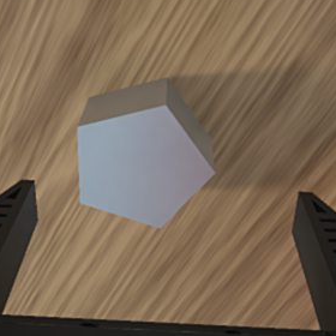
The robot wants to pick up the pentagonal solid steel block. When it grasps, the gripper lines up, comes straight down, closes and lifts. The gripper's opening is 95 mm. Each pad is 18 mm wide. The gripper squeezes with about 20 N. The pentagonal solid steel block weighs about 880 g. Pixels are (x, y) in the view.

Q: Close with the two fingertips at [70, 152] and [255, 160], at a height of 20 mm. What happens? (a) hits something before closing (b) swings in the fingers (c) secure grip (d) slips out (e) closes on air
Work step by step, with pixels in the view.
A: Way in: clear.
The fingers overlap it by 15 mm from their tips.
Width at the pads: 66 mm
Once gripped, the pads press on it head-on.
Weight: about 880 g
Center of mass: [141, 151], 4 mm horizontally from the middle of where it's gripped
The pads can hold that.
Answer: c
